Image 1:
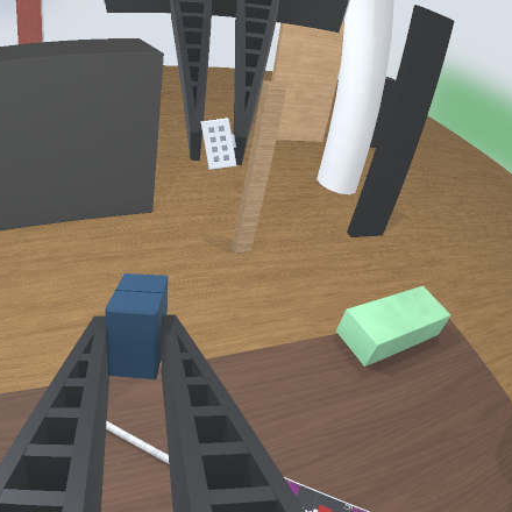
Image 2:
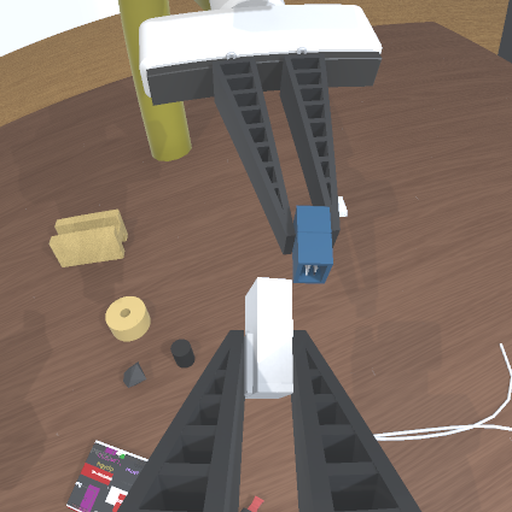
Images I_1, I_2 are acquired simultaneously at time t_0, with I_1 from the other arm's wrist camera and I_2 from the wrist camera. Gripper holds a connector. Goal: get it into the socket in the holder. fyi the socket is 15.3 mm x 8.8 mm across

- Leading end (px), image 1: (218,143)
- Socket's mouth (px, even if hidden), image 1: (146,305)
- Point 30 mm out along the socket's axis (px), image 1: (158,269)
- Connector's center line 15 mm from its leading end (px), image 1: (217,142)
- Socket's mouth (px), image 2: (312,273)
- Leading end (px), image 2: (267,287)
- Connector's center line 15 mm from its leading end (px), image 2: (267,345)
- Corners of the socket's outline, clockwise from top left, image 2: (302,265), (327,265), (320,282), (298,281)
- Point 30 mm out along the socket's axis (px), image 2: (315,353)
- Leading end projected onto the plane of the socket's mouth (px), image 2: (266,209)
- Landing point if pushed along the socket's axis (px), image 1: (219,149)

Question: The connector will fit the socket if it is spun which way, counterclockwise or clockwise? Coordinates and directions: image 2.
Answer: counterclockwise

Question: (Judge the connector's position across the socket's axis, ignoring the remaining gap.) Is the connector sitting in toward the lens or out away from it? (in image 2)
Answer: in

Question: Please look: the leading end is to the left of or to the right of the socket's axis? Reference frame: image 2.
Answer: Left

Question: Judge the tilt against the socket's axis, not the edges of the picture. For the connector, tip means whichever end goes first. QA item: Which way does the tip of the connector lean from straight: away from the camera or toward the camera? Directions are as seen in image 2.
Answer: The tip leans 2° toward the camera.

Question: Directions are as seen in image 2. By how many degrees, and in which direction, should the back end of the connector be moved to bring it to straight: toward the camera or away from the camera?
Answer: 2°, toward the camera

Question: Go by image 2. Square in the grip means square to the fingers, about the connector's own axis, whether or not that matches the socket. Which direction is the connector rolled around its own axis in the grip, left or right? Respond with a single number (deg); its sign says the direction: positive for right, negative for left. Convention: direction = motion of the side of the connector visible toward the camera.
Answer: 14

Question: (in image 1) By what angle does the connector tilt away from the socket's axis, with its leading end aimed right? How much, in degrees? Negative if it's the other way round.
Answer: 0

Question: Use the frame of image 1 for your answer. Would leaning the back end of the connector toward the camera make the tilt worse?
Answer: No

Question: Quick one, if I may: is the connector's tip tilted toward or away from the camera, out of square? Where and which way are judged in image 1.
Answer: Toward
